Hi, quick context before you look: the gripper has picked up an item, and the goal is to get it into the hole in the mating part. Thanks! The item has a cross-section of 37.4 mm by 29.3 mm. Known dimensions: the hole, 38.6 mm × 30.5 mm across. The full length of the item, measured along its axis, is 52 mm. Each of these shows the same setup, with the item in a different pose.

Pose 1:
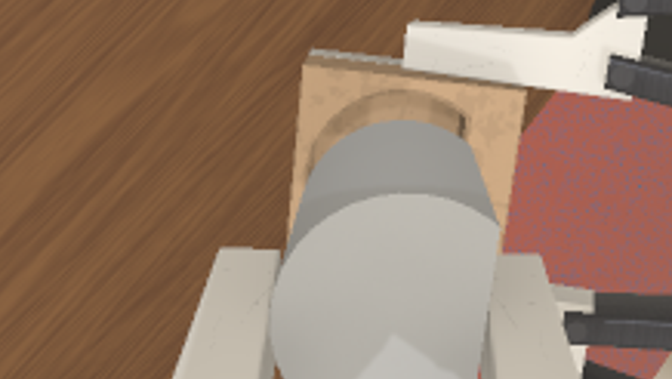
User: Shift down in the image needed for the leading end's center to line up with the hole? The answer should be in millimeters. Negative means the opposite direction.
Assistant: 0.0
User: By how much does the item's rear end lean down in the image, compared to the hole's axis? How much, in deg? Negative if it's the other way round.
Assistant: 0.0
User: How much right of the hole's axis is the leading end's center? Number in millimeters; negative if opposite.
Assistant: -0.4
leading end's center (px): (401,221)
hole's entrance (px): (402,187)
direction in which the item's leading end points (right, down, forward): [-0.01, -0.30, 0.95]
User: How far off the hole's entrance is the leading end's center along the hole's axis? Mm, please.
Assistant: Hard to tell from nearly end-on: probably 15 to 38 mm. A look from the side would settle it.

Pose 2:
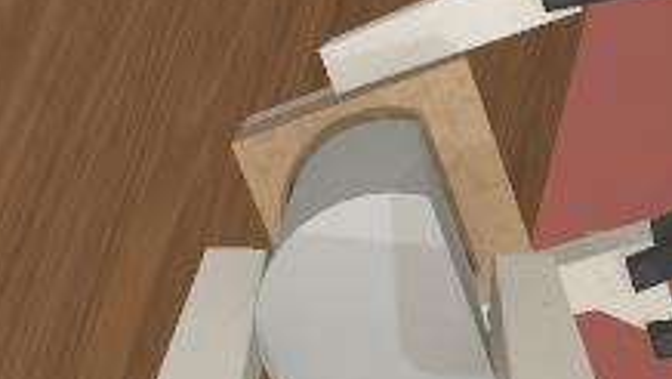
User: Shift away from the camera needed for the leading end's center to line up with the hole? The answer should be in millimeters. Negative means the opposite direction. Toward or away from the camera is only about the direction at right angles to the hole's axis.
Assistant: -0.6
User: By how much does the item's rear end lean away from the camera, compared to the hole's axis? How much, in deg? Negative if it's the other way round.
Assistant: 0.0
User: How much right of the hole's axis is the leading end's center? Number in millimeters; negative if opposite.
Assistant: 0.1
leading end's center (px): (391,220)
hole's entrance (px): (390,215)
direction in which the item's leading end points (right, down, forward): [-0.01, -0.30, 0.95]
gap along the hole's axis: 1.7 mm

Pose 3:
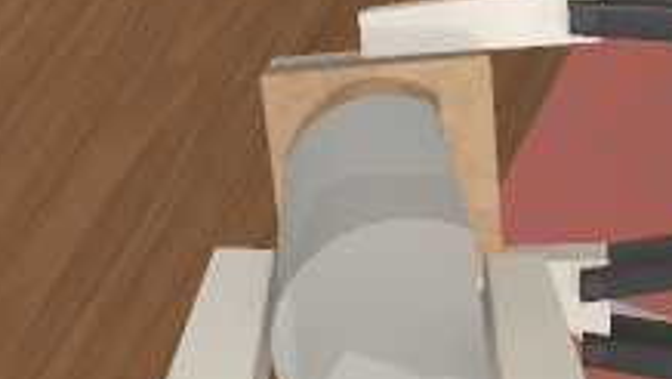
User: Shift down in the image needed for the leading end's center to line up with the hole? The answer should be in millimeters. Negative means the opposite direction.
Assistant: 2.3
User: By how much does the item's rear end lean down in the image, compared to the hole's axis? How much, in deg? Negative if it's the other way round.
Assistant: 8.6
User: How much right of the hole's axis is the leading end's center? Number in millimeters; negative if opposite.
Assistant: -0.1
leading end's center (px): (385,193)
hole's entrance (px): (385,178)
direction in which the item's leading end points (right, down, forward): [-0.07, -0.44, 0.90]
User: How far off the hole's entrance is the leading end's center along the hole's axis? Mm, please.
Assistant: Hard to tell from nearly end-on: probably 11 to 34 mm. A look from the side would settle it.

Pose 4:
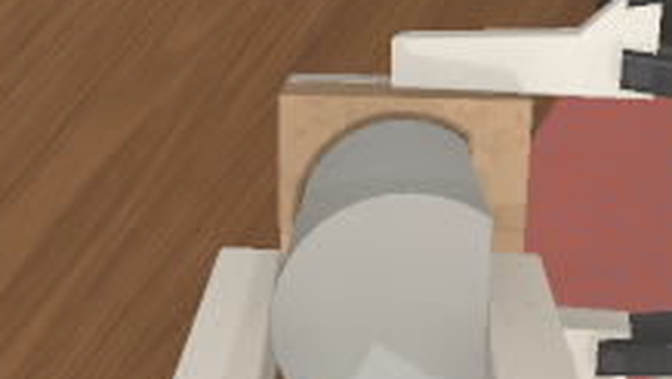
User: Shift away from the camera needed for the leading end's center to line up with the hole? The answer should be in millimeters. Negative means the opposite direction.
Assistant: 0.0
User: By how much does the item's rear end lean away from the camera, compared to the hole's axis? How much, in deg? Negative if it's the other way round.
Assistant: 0.0
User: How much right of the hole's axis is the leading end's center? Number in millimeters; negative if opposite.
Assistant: 0.0
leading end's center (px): (402,221)
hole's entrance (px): (402,220)
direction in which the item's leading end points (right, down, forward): [-0.01, -0.30, 0.95]
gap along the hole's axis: 0.1 mm

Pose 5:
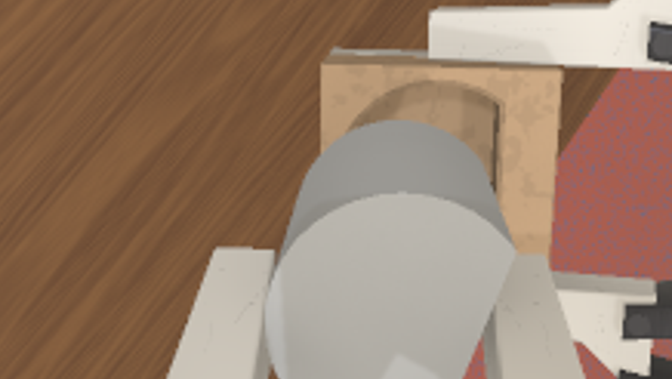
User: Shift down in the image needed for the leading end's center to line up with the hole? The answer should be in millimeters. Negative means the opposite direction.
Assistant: -4.0
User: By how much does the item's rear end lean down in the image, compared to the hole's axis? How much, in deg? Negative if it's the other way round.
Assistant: 0.8
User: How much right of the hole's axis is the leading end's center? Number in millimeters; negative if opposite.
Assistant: -7.3
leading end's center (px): (397,221)
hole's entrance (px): (437,185)
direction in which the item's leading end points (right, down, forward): [-0.01, -0.30, 0.95]
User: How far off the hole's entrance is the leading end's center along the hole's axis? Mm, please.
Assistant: Hard to tell from nearly end-on: probably 2 to 23 mm. A look from the side would settle it.

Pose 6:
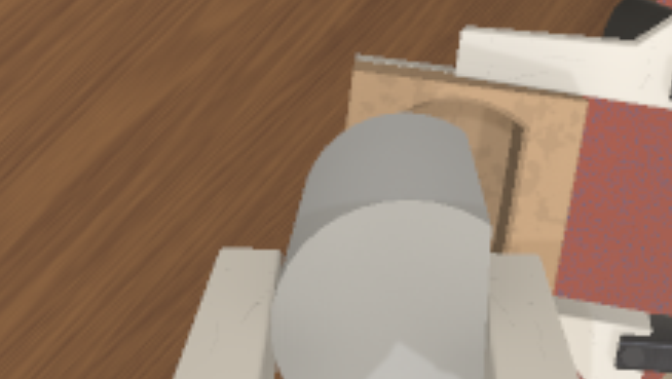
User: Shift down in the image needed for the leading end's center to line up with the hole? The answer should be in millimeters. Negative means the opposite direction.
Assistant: 0.9
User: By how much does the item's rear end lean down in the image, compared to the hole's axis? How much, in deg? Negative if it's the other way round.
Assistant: 3.2
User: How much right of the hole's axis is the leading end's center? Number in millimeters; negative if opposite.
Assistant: -10.0
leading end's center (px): (403,213)
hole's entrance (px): (454,201)
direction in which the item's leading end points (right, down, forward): [0.00, -0.34, 0.94]
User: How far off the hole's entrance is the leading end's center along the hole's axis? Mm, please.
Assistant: Hard to tell from nearly end-on: probably 3 to 25 mm. A look from the side would settle it.

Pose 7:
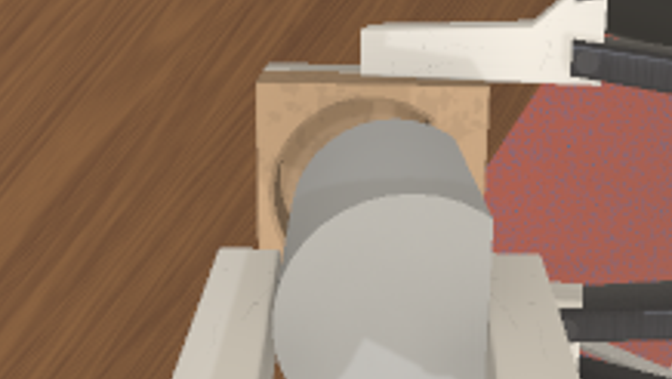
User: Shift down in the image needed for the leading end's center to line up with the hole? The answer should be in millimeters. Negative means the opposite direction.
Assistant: 0.4
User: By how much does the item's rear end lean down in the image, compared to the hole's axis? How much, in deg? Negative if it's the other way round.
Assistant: 0.2
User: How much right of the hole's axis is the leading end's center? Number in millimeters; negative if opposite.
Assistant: 4.1
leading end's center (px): (393,220)
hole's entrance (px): (371,198)
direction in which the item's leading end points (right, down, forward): [-0.04, -0.30, 0.95]
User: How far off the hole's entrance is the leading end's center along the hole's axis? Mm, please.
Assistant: Hard to tell from nearly end-on: probably 7 to 29 mm. A look from the side would settle it.

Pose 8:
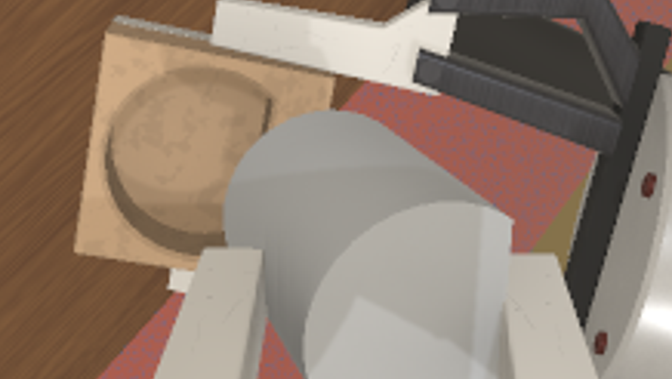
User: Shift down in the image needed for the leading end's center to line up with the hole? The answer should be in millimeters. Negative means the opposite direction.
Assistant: -2.0
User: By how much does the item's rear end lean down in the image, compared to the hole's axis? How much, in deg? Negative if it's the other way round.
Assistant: 2.2
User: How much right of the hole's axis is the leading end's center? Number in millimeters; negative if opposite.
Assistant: 21.8
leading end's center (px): (326,211)
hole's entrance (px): (203,166)
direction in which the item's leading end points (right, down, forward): [-0.34, -0.35, 0.87]
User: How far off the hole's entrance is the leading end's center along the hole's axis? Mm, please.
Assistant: Hard to tell from nearly end-on: probably 17 to 40 mm. A look from the side would settle it.
